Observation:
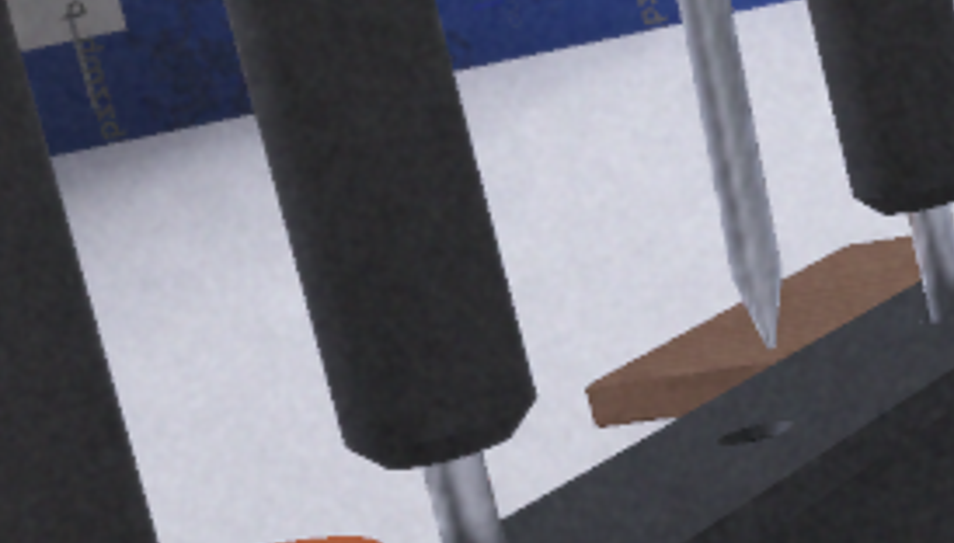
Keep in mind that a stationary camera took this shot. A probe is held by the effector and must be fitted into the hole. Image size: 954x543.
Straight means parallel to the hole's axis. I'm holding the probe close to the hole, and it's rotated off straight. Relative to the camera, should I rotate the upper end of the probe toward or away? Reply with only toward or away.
toward
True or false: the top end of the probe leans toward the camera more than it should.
False
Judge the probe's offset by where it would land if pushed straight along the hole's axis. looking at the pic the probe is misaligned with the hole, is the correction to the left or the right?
to the left
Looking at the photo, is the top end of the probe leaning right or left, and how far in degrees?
Right, 3°
